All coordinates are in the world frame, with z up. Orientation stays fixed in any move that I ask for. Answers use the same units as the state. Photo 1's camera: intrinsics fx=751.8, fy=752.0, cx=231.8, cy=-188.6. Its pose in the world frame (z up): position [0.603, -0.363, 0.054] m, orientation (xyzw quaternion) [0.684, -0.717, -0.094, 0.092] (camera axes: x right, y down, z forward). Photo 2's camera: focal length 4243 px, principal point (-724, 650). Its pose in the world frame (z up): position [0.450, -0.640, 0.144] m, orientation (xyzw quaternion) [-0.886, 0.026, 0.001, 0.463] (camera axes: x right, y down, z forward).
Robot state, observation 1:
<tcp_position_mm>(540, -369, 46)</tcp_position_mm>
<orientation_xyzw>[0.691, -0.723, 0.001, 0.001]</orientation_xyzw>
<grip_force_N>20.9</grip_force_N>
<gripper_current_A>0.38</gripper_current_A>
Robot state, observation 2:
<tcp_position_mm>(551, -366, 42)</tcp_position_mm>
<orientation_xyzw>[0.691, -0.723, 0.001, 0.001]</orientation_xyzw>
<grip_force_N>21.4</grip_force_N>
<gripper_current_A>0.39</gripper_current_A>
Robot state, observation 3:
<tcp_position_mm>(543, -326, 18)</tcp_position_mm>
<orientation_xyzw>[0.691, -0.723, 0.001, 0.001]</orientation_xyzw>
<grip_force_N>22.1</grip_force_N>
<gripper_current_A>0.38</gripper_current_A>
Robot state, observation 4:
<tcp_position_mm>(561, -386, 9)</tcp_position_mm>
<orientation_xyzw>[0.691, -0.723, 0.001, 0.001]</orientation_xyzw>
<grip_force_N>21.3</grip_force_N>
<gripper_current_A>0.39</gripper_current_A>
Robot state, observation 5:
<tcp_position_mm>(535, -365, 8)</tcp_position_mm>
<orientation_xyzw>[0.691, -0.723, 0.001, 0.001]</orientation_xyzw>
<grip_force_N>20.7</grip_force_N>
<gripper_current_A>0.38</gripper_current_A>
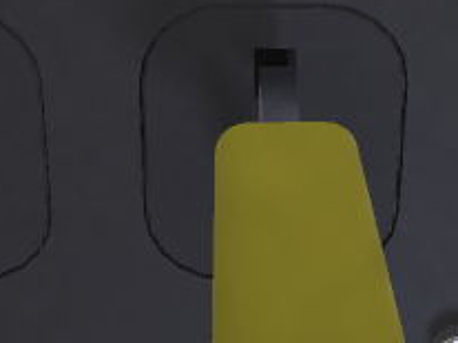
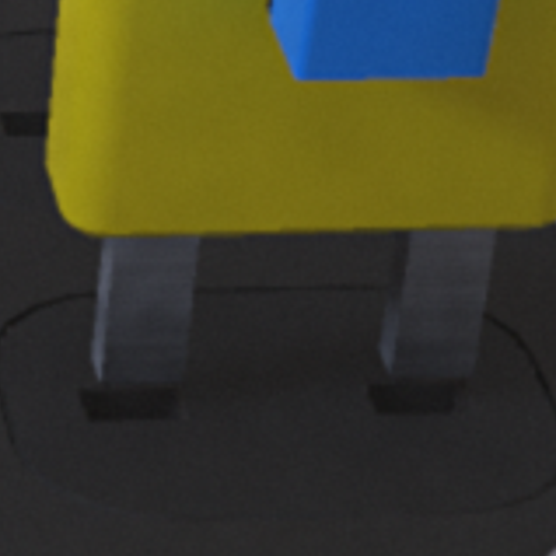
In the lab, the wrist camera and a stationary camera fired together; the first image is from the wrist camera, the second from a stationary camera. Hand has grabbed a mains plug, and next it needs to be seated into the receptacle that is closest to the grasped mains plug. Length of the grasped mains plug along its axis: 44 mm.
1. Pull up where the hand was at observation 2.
(551, -366, 42)
